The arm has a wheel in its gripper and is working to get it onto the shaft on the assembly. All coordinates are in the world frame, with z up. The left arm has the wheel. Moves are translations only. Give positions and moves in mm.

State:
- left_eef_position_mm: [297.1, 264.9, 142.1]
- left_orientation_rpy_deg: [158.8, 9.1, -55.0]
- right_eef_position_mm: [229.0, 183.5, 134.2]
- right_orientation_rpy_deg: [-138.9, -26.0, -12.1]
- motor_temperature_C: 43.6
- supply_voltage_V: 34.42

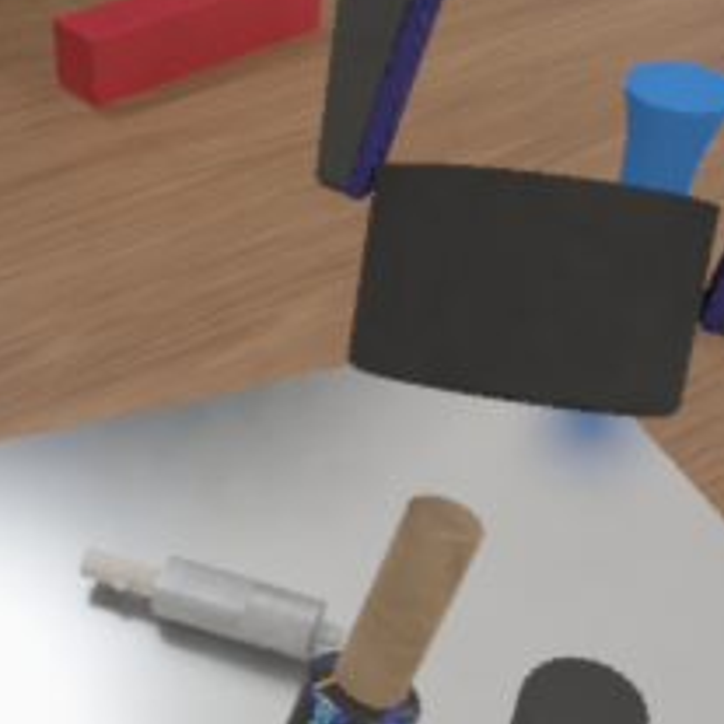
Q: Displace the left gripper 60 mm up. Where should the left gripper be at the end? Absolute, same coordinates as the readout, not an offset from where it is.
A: [297.1, 264.9, 202.1]
